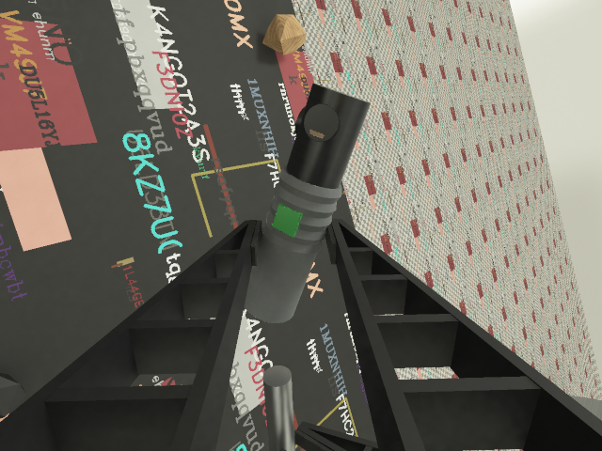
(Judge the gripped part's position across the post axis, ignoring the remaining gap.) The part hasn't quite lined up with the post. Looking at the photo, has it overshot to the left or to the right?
It has overshot to the left.

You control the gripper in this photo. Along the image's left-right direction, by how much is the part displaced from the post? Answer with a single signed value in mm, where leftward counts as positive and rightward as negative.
+1.1 mm

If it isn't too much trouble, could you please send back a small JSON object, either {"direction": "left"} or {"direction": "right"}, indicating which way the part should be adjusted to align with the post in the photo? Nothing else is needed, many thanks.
{"direction": "right"}

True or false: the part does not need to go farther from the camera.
True

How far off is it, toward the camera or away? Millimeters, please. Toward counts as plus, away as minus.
-9.9 mm

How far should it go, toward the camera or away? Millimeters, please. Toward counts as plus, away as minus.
+9.9 mm

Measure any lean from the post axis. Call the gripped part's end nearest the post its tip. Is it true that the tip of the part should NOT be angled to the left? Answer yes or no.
yes

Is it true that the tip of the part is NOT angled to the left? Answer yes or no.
no

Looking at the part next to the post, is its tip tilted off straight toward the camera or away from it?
Its tip is tilted off away from the camera.

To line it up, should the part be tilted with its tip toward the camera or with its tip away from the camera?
Tilt it 4.3° with its tip toward the camera.

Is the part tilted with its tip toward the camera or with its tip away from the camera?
It's tilted 4.3° with its tip away from the camera.
